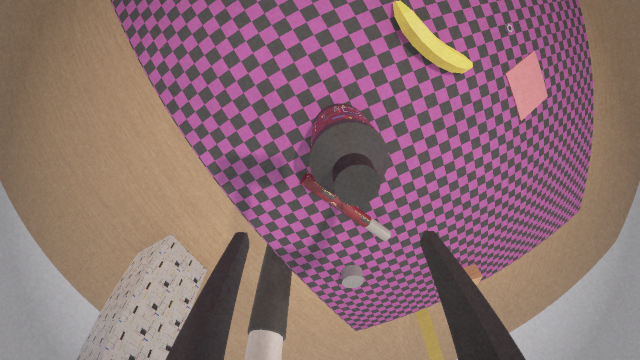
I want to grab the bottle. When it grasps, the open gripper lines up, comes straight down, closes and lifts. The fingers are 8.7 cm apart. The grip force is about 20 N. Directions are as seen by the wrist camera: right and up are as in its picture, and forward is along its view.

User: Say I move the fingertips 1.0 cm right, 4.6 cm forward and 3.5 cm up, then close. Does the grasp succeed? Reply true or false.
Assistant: true
